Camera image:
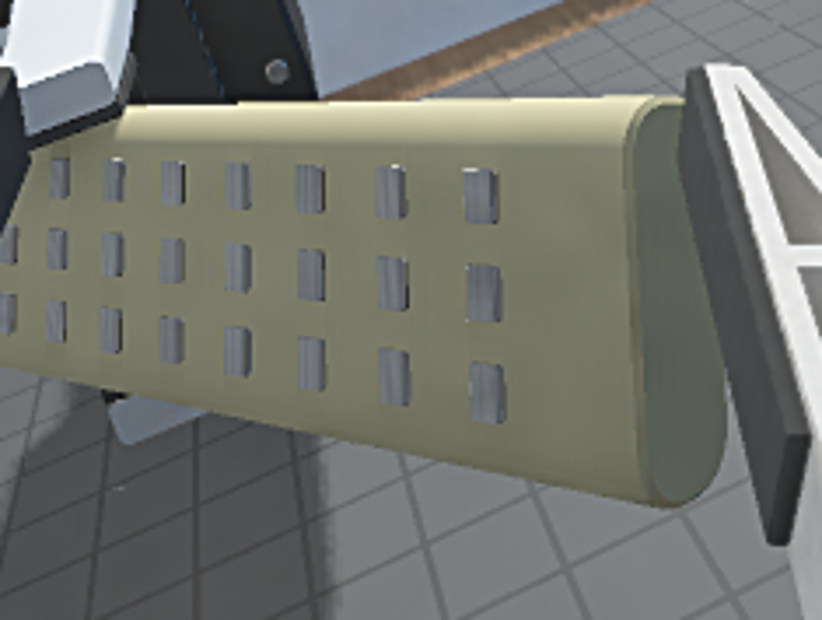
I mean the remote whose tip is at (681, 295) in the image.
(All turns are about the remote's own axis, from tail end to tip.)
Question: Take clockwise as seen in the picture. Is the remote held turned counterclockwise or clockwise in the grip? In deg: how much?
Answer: Clockwise, 26°
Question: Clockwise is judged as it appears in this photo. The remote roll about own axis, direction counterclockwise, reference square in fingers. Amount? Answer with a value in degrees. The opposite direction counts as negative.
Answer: -26
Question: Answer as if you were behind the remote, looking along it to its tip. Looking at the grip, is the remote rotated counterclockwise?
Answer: Yes
